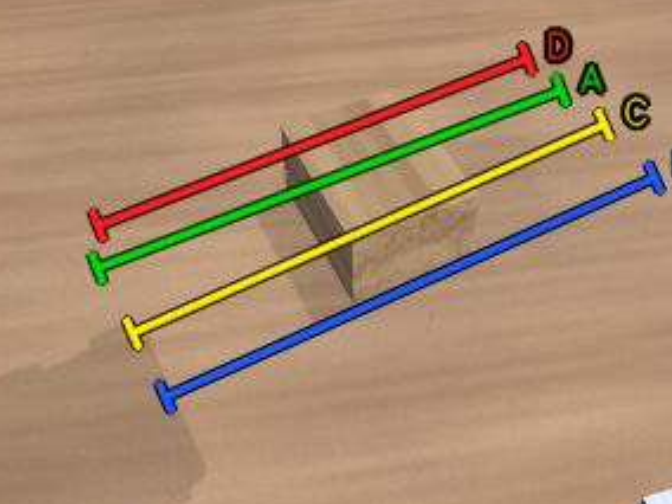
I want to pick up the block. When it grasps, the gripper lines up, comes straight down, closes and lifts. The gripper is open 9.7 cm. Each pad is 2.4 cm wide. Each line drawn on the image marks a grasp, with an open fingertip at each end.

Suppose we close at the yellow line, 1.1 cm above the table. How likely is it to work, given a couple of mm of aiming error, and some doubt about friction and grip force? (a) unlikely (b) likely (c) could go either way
b
